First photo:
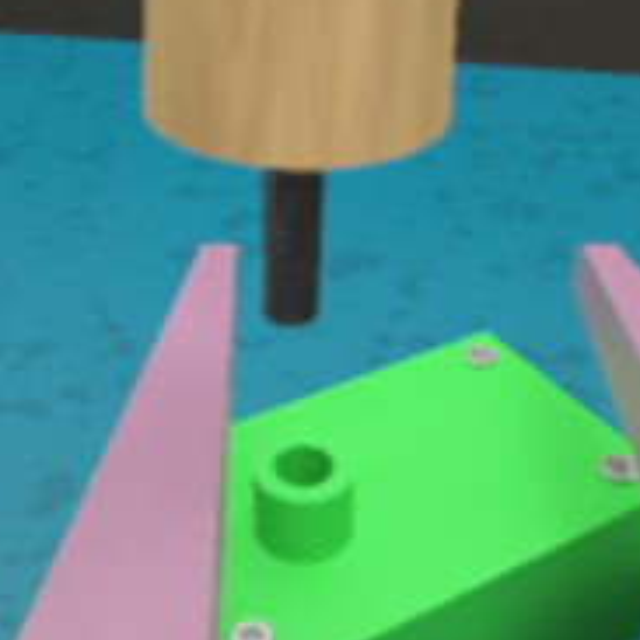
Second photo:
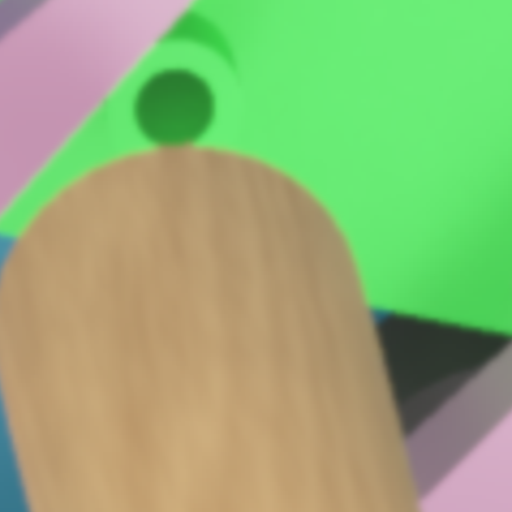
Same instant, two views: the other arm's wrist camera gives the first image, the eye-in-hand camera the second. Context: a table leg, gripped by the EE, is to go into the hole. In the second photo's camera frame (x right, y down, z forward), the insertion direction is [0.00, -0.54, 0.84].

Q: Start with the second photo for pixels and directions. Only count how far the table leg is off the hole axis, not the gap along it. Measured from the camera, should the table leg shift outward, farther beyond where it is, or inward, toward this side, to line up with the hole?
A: Inward
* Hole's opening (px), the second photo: (174, 108)
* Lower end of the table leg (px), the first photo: (289, 313)
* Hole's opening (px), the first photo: (303, 465)
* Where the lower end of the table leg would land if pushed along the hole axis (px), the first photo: (290, 485)
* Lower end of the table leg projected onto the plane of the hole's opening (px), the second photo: (136, 124)
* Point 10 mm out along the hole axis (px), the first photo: (304, 397)
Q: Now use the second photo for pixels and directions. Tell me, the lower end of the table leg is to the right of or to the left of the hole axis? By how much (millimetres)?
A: 3.5 mm left
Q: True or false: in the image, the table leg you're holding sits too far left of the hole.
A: True
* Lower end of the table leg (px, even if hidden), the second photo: (150, 218)
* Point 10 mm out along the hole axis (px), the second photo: (181, 146)
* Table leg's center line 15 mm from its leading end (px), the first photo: (294, 179)
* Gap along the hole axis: 23.4 mm
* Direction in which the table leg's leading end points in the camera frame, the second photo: [-0.04, -0.54, 0.84]
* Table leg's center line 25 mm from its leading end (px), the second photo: (181, 340)
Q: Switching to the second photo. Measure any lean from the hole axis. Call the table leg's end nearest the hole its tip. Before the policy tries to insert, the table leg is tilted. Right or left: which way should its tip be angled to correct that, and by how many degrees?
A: Right, 2 degrees
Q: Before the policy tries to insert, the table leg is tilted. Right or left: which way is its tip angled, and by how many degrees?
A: Left, 2 degrees
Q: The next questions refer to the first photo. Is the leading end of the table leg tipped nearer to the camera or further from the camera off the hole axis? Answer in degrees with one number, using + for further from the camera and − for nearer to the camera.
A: -1
